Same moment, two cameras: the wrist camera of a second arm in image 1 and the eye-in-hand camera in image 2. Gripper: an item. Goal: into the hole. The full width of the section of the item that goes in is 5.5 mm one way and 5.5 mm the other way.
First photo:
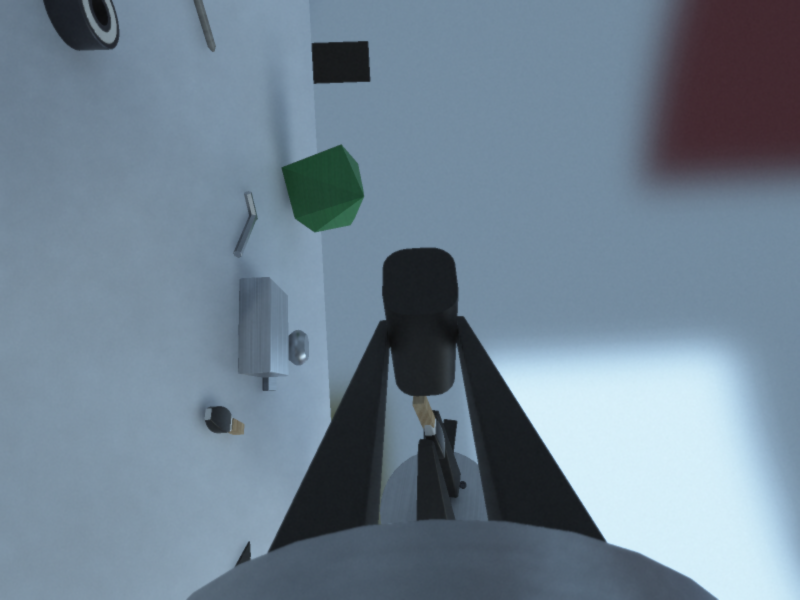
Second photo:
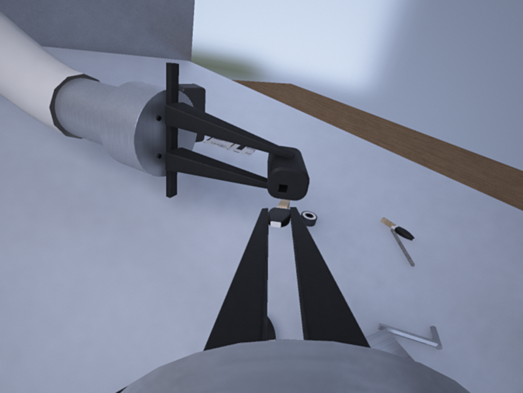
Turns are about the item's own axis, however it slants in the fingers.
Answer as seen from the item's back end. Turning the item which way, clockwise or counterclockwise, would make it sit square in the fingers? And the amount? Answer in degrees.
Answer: Counterclockwise, 8 degrees
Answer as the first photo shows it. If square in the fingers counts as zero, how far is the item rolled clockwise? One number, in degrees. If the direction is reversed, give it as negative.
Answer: -8
